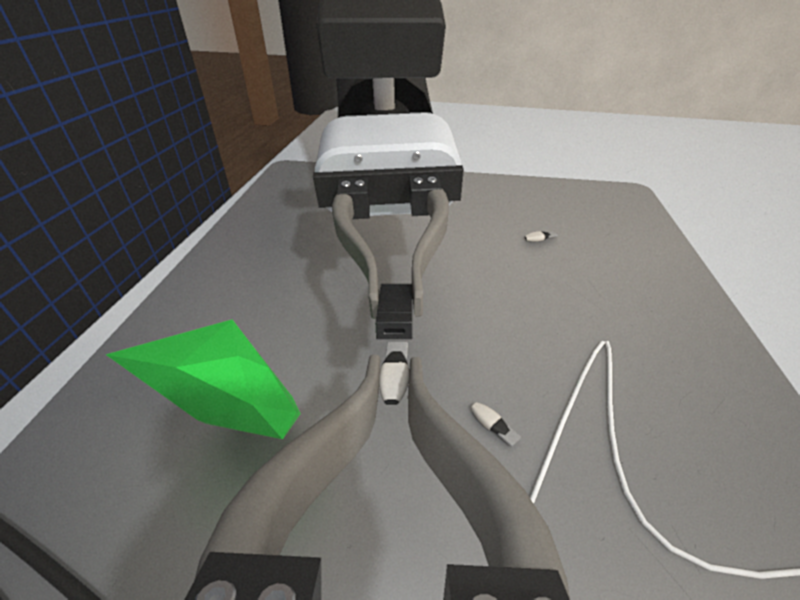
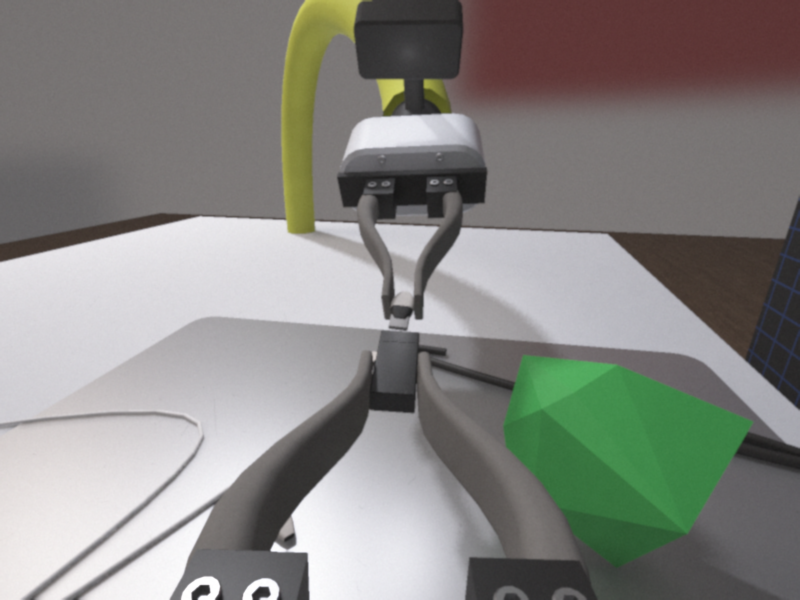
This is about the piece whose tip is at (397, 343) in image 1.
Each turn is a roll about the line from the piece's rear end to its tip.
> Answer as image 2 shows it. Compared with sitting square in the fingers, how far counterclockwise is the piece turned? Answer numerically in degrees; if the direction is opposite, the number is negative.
-7
